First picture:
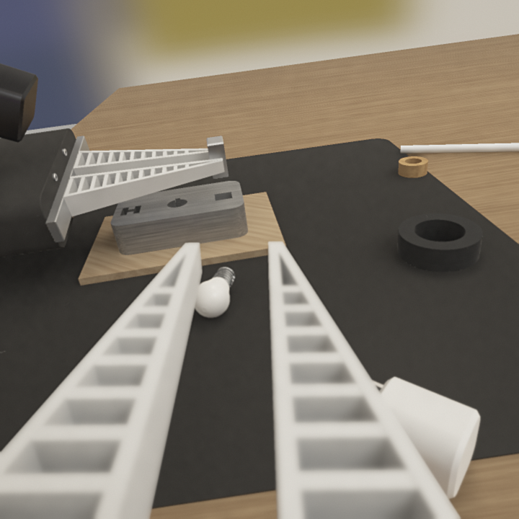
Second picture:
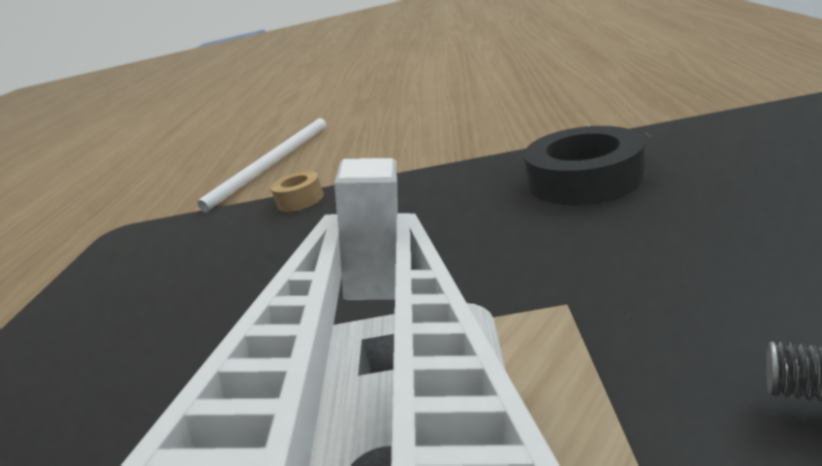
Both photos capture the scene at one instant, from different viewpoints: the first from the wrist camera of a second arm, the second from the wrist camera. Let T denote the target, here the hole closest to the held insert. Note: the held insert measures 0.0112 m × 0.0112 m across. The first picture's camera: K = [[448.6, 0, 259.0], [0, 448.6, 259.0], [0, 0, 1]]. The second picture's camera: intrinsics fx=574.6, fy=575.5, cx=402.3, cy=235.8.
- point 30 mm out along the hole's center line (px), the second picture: (353, 237)
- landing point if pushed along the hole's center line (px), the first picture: (224, 196)
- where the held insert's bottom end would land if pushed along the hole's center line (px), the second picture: (390, 349)
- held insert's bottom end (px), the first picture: (220, 174)
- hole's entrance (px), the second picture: (387, 352)
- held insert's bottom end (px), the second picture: (372, 286)

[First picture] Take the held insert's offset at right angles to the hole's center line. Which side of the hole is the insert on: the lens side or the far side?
the lens side

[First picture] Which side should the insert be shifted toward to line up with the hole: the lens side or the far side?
the far side
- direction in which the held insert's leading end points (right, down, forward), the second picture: [0.01, 0.88, 0.47]
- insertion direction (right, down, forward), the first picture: [0.12, 0.86, 0.50]
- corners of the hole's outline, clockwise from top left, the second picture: (361, 339), (414, 329), (415, 366), (357, 376)

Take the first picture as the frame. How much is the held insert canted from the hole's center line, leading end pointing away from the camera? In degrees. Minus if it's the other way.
11
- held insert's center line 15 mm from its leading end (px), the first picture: (217, 155)

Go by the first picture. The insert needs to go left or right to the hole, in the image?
Left
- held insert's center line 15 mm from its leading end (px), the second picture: (369, 223)

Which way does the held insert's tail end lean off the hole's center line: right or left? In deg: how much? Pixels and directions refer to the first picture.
0°
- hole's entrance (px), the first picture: (223, 196)
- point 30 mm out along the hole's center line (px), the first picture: (216, 156)
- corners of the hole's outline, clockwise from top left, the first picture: (214, 194), (231, 191), (232, 198), (215, 200)
